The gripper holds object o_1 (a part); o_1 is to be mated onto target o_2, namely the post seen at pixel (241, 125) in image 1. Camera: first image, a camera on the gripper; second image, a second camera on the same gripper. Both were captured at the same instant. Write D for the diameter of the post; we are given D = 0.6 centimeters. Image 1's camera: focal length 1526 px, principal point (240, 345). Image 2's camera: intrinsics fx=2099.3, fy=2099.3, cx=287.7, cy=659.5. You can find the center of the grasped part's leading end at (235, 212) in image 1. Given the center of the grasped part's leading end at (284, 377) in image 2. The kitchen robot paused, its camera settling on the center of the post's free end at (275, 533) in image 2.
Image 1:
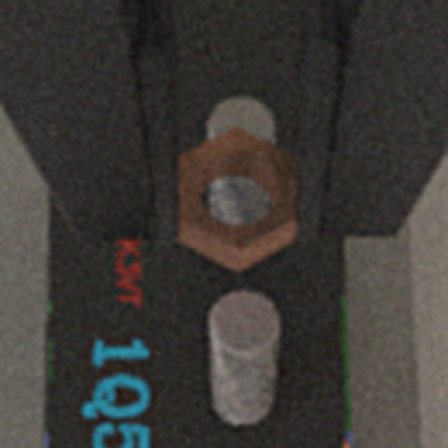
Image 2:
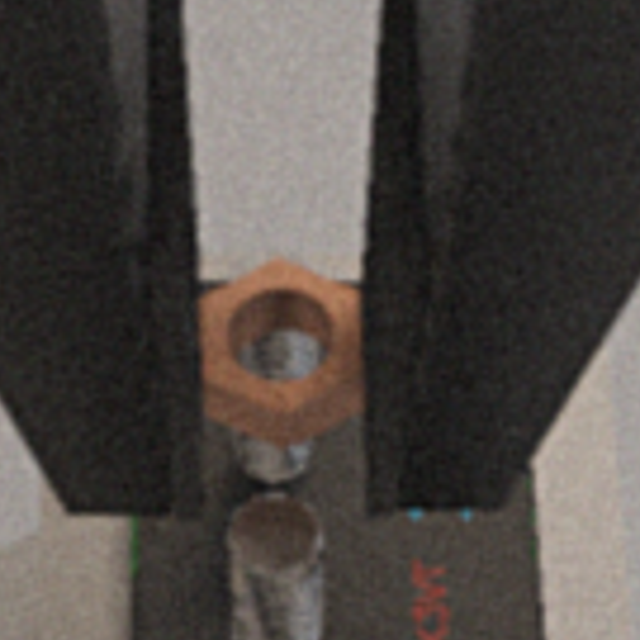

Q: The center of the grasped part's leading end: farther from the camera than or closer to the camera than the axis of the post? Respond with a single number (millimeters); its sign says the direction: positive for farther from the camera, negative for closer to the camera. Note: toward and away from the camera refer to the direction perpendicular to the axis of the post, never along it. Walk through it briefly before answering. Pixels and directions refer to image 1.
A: Image 1: leading end at (235, 212), post at (241, 125)
Image 2: leading end at (284, 377), post at (275, 533)
Let g be the gap along the axis, d the offset away from image 1's camera, and s the offset to the right in image 1
s ≈ -0.4 mm
In image 1 it looks -7.3 mm out along the axis: 0.45 g + 0.89 d = -7.3
In image 2 it looks 9.8 mm out along the axis: 0.45 g - 0.89 d + 0.01 s = 9.8
Solving: g = 2.8 mm, d = -9.6 mm
So: -9.6
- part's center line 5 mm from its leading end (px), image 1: (238, 187)
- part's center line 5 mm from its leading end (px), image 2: (280, 334)
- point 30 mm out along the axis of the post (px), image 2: (275, 260)
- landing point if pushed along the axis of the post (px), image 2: (283, 400)
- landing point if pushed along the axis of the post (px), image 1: (235, 225)

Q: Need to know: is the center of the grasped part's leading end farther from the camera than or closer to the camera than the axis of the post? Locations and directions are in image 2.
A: farther

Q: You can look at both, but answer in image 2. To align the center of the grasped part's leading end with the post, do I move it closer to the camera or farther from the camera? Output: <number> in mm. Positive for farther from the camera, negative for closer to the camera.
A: -9.5
